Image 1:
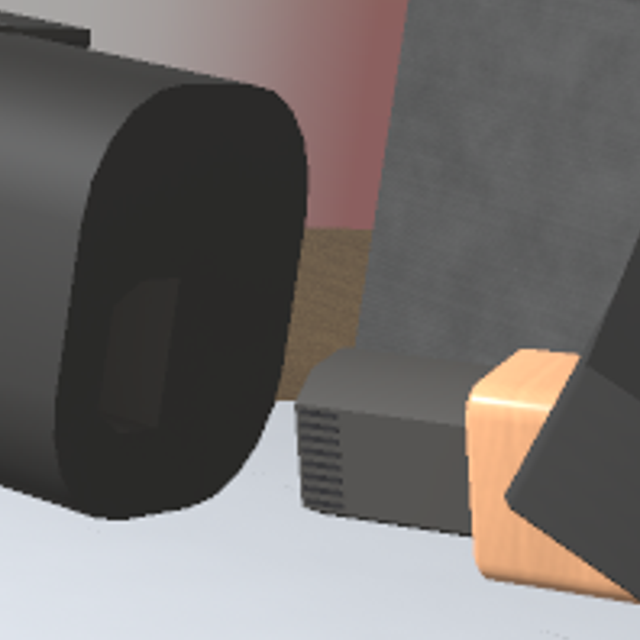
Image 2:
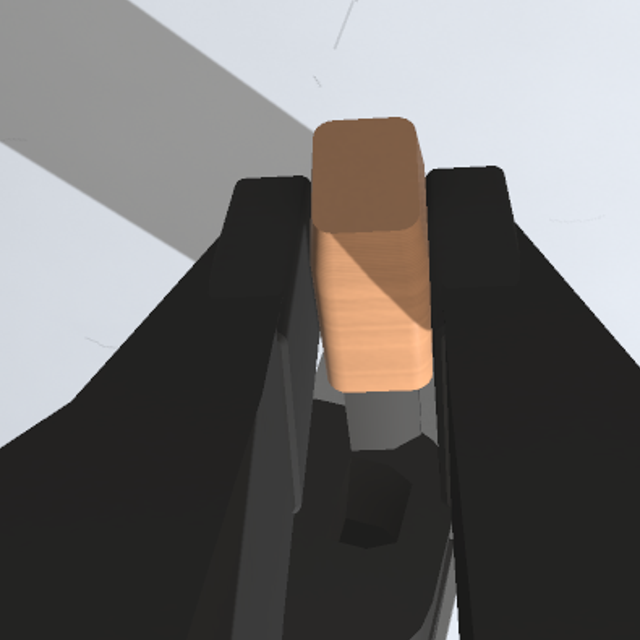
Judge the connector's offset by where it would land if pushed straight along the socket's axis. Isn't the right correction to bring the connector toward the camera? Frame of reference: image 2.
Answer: Yes
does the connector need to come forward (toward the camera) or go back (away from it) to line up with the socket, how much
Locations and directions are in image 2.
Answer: forward, 2.1 mm
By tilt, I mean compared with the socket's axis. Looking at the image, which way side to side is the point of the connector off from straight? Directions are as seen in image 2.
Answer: Right
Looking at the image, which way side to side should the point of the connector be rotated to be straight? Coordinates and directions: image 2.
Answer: Left
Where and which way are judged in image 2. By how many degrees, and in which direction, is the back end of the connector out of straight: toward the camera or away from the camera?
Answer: 6°, toward the camera
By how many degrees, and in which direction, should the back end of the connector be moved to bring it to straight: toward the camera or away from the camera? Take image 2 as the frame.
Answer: 6°, away from the camera
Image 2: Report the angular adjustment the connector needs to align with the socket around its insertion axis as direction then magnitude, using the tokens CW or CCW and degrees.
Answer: CW 14
